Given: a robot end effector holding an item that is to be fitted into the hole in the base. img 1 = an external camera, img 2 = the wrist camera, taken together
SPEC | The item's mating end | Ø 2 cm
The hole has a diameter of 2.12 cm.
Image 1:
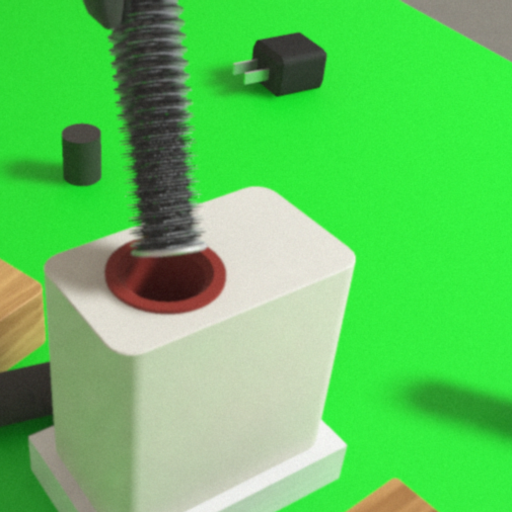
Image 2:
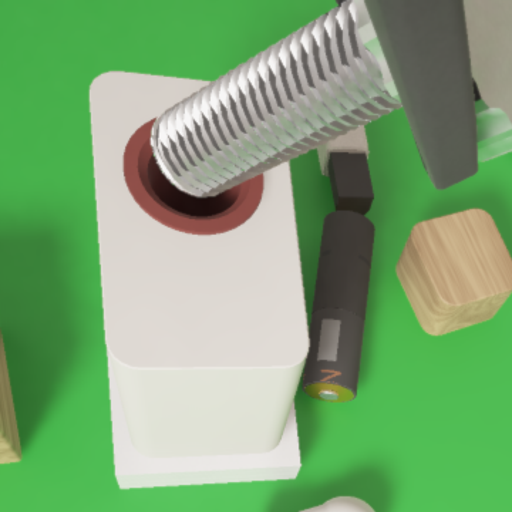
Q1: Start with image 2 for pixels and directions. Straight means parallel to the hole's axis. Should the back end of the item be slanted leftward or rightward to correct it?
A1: It should be slanted leftward.
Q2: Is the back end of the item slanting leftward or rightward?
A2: It slants rightward.
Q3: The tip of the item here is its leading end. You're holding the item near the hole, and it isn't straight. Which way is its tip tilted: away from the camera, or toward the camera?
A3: away
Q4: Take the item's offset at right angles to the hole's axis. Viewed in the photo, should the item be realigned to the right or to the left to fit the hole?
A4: Right
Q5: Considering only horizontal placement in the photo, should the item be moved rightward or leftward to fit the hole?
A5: It should be moved rightward.
